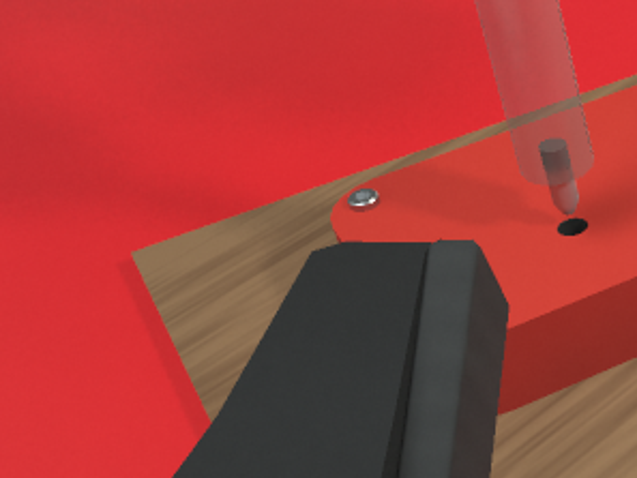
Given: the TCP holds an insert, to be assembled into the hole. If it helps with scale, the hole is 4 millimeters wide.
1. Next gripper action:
It's lined up and straight, so slide it straight in.
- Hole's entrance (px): [572, 227]
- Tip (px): [568, 211]
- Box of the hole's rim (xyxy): [557, 218, 587, 235]
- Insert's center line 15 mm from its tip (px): [544, 113]
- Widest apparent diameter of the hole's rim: 30 px
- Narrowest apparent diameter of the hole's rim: 16 px
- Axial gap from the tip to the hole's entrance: 2.5 mm
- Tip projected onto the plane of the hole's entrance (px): [572, 227]
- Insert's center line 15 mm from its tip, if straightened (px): [544, 113]
